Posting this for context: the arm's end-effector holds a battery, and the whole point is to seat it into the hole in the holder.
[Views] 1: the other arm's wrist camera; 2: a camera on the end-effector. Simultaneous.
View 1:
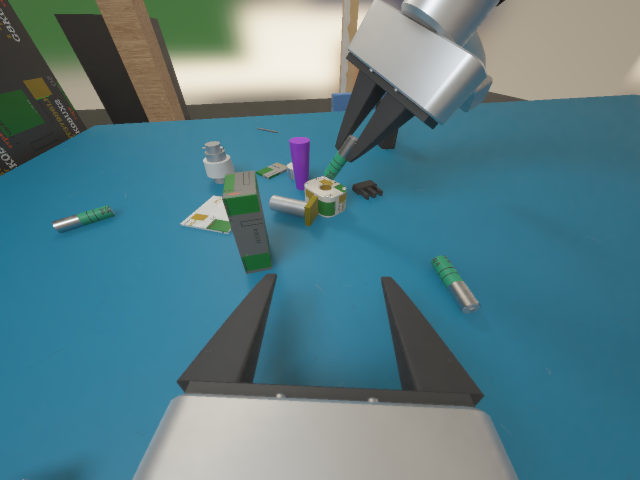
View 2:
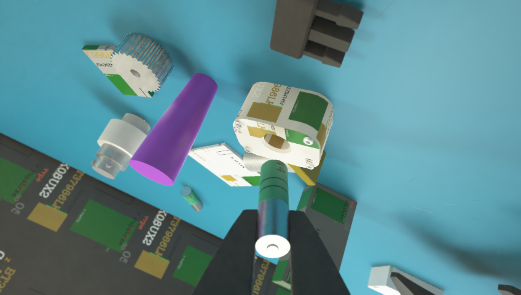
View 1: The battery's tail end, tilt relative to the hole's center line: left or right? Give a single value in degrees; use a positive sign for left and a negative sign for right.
-31.9
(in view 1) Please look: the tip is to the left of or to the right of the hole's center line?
Right
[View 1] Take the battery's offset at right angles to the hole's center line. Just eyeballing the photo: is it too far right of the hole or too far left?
It's too far right.
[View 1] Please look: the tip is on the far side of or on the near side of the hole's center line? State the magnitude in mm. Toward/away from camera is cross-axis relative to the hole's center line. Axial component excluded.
Near side, 3.4 mm
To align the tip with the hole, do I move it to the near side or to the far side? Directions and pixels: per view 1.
Far side
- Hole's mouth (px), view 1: (325, 186)
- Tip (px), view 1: (328, 176)
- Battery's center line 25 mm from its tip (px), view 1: (341, 158)
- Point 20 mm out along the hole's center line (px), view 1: (325, 171)
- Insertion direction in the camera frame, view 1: [0.00, 0.77, 0.64]
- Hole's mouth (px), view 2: (275, 143)
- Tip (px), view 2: (274, 169)
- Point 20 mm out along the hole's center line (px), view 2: (262, 174)
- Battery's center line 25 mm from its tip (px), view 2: (273, 203)
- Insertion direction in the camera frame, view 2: [0.36, -0.82, 0.45]
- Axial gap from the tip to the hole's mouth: 15.4 mm
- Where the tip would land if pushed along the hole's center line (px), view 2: (283, 145)
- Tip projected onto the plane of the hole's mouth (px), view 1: (328, 187)
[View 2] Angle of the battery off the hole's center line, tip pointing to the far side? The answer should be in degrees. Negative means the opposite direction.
29.5
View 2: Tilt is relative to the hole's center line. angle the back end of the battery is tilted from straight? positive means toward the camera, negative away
+29.5°
